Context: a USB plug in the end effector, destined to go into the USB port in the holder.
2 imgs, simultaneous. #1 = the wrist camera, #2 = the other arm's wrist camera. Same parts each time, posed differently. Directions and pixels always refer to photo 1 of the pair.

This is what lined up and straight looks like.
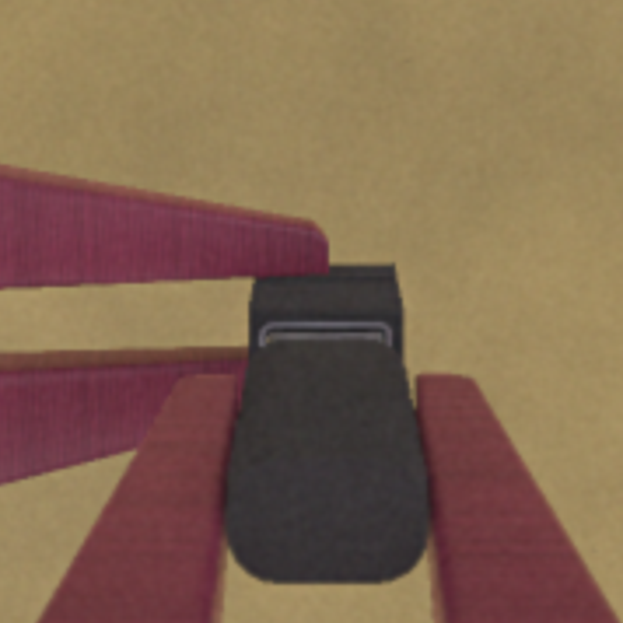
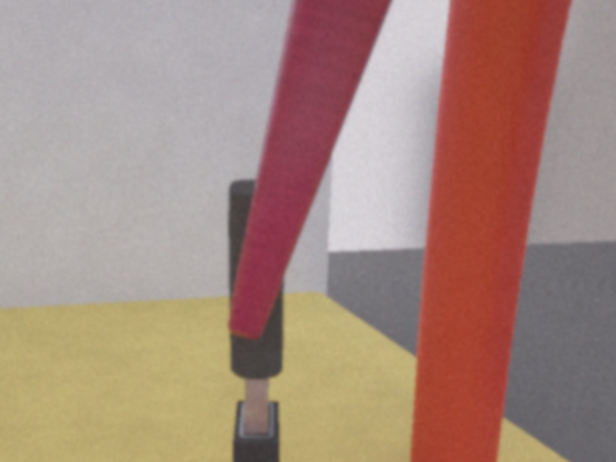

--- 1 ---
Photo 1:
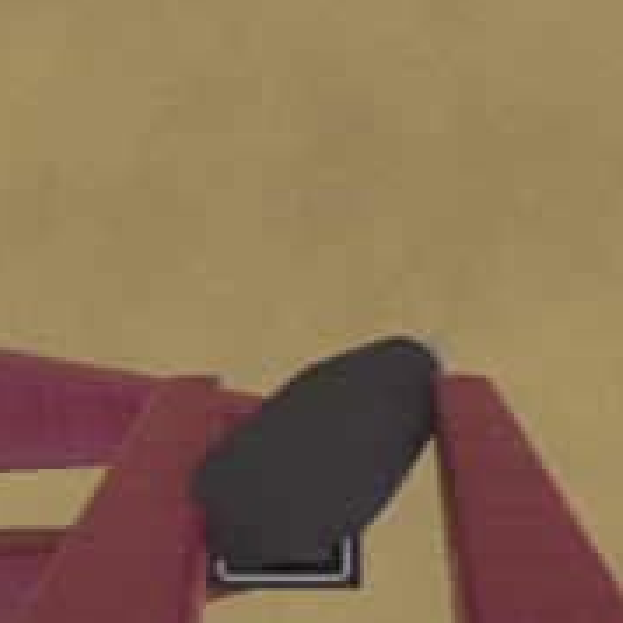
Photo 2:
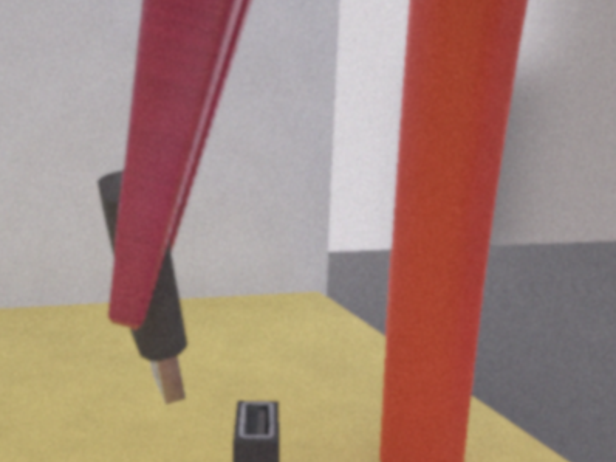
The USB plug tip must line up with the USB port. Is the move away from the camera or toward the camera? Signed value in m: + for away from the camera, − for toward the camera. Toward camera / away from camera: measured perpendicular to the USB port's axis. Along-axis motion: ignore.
0.0187

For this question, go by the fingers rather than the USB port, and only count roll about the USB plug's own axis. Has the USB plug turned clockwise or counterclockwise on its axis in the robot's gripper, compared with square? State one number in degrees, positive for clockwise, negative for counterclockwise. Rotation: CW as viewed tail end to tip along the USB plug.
-21

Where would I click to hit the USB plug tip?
(389, 375)

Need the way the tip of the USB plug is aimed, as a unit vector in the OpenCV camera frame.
[0.23, 0.08, 0.97]

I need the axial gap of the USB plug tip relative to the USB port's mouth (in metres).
0.0014 m

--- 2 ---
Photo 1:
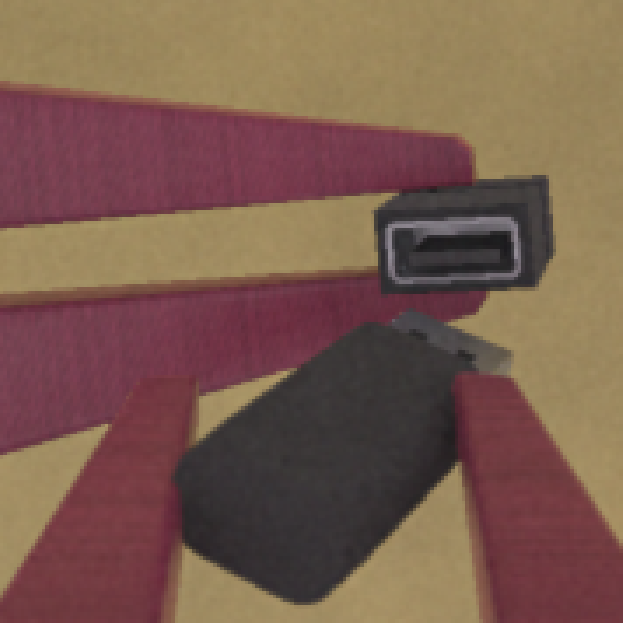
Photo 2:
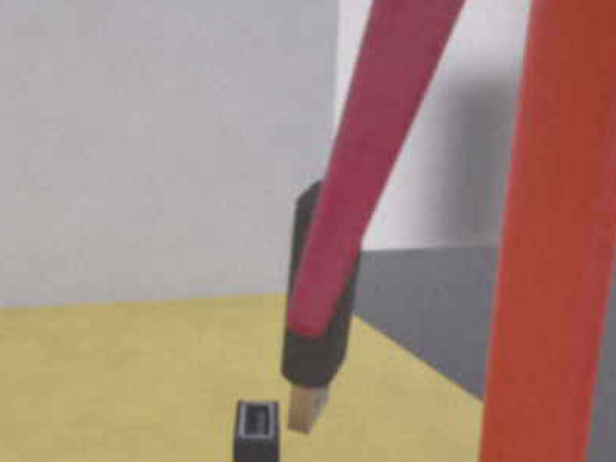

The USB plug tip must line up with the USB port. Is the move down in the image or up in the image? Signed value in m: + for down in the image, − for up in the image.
-0.0099

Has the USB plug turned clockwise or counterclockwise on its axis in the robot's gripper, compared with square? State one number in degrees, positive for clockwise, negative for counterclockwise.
16

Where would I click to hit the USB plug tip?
(456, 348)

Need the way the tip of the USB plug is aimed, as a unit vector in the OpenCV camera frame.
[0.43, -0.06, 0.90]

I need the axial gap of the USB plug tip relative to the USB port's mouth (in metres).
0.0013 m
